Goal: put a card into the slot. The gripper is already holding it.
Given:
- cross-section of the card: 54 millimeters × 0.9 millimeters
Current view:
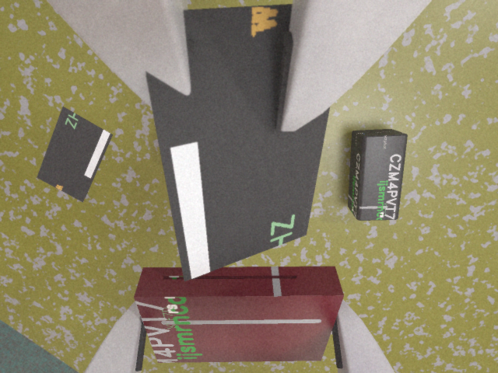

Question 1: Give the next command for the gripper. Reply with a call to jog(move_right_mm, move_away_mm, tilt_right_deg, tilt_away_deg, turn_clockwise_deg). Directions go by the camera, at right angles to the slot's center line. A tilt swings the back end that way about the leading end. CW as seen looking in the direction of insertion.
jog(-8.0, -3.3, 0, 0, 25)

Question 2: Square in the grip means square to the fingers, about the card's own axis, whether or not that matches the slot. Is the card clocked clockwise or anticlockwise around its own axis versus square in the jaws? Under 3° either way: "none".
anticlockwise

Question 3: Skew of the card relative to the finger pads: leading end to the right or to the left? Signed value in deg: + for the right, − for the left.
0
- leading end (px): [249, 256]
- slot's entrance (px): [230, 277]
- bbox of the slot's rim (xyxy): [164, 275, 295, 279]
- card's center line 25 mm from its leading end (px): [251, 208]
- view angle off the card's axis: 40°
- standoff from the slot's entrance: 9.1 mm
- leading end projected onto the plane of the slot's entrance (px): [249, 270]
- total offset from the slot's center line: 8.6 mm
